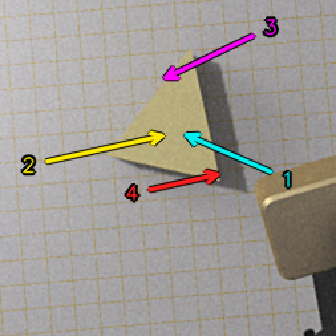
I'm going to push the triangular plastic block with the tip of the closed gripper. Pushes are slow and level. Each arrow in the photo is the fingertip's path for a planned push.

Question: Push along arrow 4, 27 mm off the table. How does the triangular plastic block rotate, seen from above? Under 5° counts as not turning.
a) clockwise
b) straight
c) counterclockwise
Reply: c
